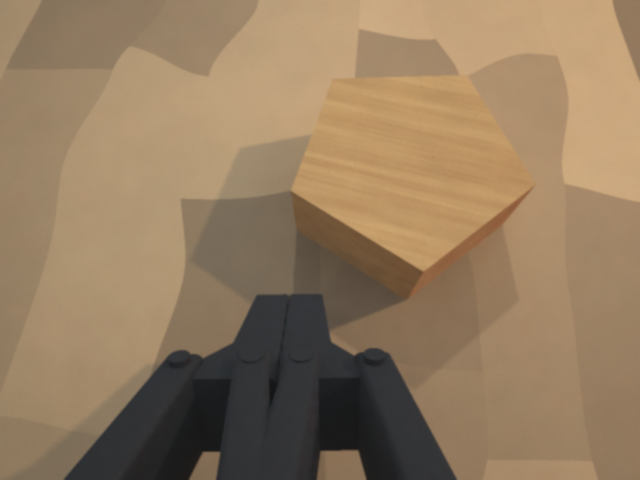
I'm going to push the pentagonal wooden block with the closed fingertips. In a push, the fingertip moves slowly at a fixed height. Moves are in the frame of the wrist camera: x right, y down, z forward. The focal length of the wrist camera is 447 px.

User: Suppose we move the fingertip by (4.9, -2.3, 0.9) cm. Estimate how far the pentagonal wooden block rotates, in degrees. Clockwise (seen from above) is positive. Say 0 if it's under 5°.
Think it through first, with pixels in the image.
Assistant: The push goes from (290, 323) to (450, 243).
In the image, it goes mostly right.
The center of mass is at (402, 178). Projected to the push's height, it's at (406, 164).
The push's line passes below the center of mass.
Pushing right, below the center of mass, turns it counterclockwise.
Answer: -30
